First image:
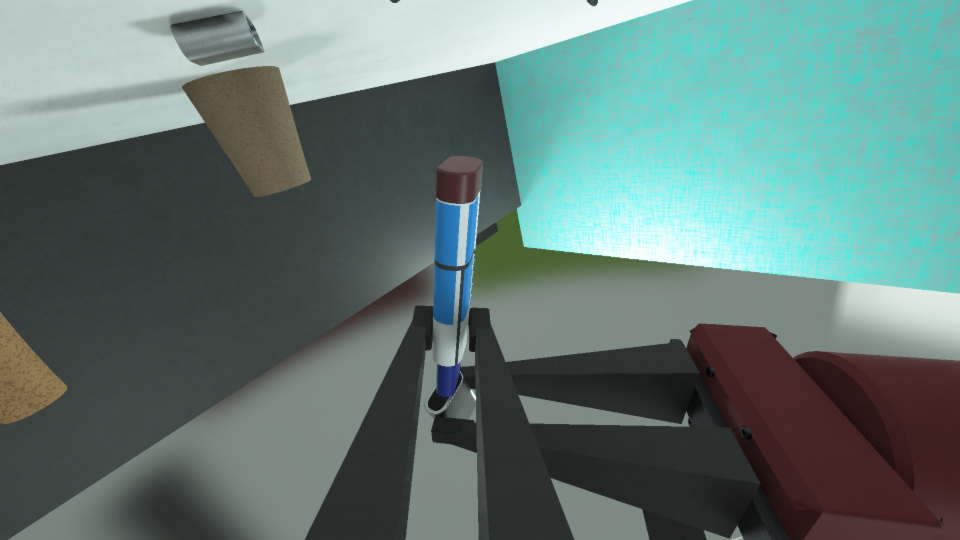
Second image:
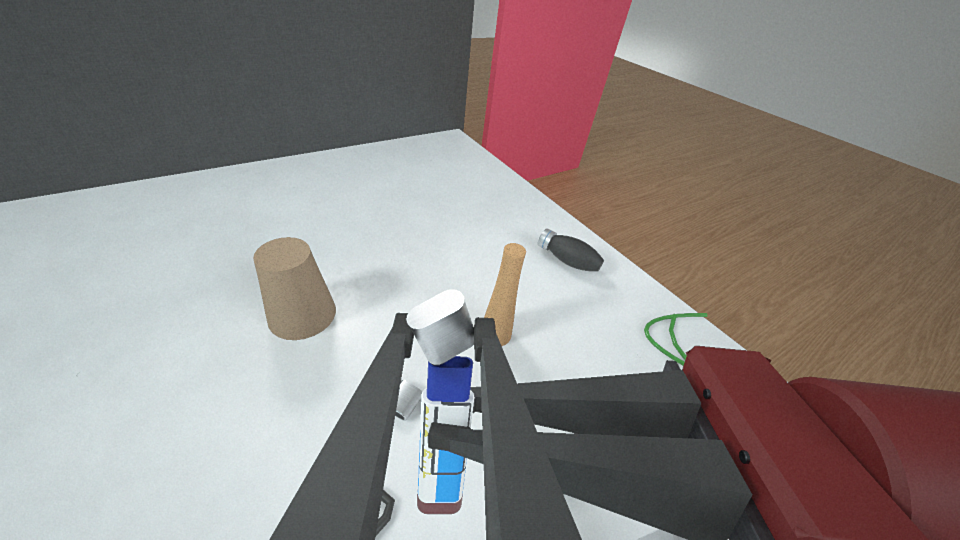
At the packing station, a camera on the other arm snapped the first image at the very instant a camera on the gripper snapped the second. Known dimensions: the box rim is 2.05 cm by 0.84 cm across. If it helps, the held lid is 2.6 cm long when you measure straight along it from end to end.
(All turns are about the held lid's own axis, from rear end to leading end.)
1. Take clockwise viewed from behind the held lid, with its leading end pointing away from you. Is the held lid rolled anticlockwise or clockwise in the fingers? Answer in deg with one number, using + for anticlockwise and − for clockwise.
26.8
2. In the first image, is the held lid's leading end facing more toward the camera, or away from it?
Toward
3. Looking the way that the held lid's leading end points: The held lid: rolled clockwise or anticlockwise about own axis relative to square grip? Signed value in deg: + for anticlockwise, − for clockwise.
26.8
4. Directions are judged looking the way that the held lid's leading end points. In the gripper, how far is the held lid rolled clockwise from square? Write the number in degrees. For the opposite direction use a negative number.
-26.8
